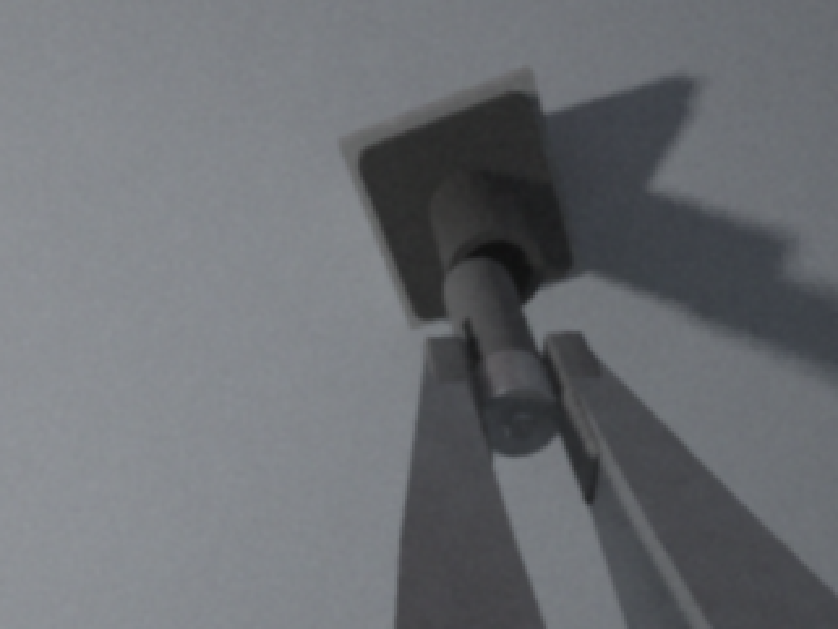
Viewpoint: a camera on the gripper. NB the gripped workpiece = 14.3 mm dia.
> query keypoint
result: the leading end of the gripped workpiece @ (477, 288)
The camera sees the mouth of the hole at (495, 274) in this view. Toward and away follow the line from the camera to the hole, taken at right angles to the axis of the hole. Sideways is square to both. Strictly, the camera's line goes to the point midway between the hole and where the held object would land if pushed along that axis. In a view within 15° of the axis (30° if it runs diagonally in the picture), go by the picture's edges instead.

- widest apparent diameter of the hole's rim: 75 px
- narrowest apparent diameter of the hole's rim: 65 px
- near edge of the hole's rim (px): (484, 242)
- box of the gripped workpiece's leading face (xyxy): [443, 256, 511, 318]
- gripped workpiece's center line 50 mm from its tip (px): (519, 424)
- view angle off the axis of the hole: 27.4°
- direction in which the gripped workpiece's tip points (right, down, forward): [-0.03, -0.54, 0.84]
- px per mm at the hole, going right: 4.9
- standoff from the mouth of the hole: 0.2 mm
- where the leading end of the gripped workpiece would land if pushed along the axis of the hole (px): (477, 288)
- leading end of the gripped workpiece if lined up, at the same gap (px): (495, 274)
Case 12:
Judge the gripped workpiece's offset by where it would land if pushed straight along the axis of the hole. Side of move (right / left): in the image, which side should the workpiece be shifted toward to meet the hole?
Right
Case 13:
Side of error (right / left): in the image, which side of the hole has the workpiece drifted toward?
Left
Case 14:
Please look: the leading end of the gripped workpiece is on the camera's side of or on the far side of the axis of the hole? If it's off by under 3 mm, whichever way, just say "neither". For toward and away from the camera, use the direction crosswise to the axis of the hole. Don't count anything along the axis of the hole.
neither
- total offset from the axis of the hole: 4.7 mm
